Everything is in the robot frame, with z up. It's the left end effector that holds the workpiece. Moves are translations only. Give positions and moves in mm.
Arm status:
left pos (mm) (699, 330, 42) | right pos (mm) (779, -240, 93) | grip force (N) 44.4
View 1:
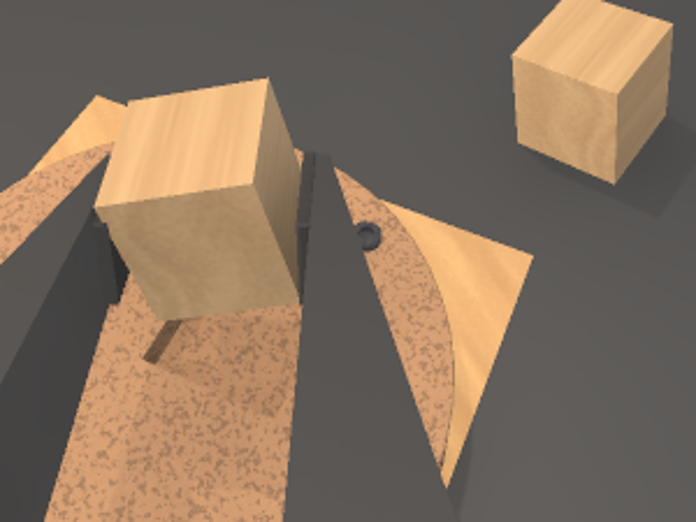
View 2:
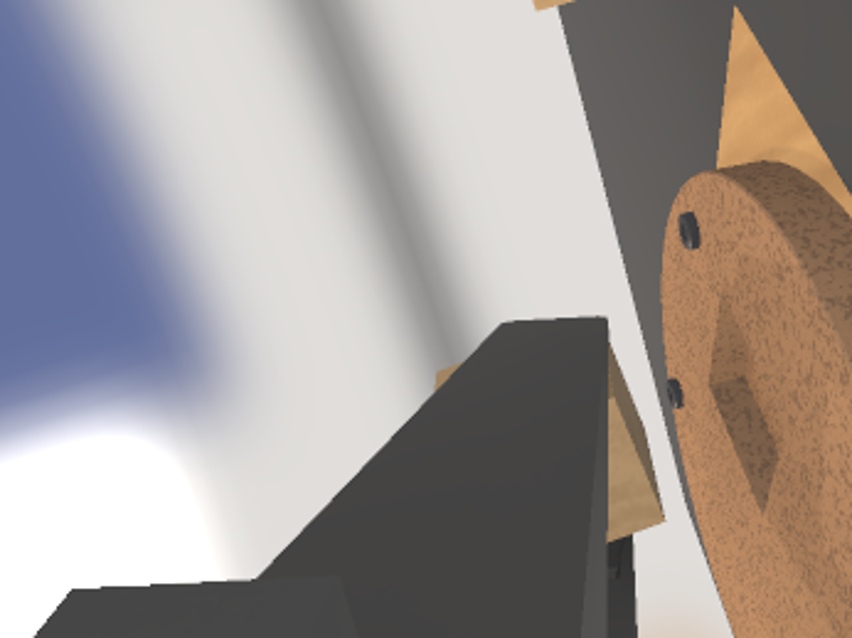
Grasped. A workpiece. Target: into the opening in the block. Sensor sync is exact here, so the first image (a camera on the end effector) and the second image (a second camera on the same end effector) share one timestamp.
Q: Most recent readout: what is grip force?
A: 44.4 N
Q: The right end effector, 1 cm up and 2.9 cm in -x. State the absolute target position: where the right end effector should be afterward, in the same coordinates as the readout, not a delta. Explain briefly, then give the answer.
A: Now at (779, -240, 93)
Move by (-29, 0, 10)
x: 779 - 29 = 750
y: -240 + 0 = -240
z: 93 + 10 = 103
=> (750, -240, 103)
